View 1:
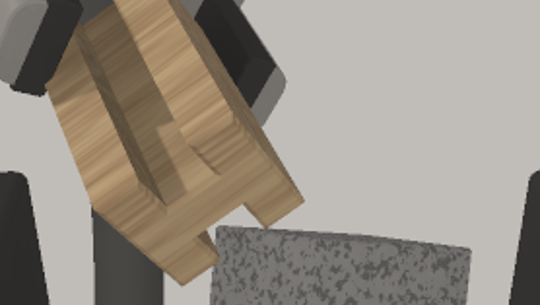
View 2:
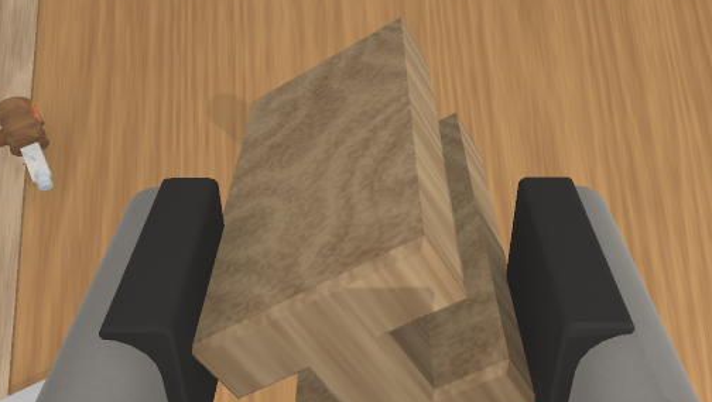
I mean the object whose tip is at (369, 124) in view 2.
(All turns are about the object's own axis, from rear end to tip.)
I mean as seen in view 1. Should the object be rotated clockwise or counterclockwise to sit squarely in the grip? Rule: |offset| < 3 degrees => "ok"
Counterclockwise
